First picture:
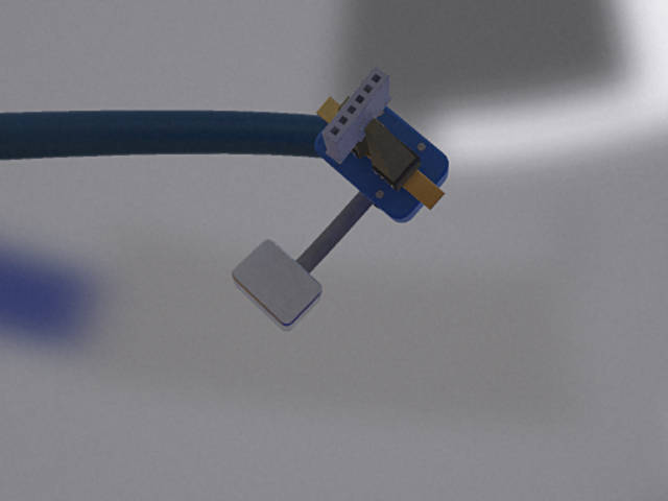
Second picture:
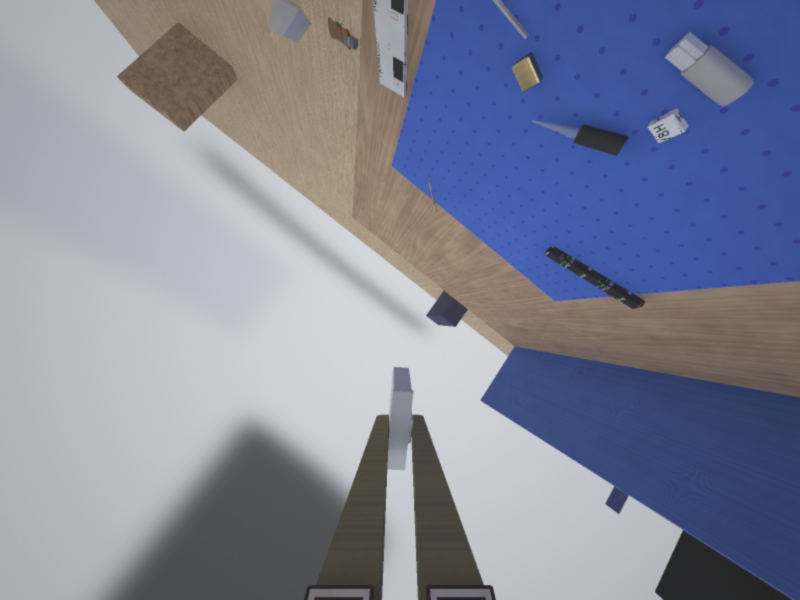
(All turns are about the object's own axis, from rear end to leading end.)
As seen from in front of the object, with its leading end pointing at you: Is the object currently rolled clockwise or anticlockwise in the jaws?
Anticlockwise
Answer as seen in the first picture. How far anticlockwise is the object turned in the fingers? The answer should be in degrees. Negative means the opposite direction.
5
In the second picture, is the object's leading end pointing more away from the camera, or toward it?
Away
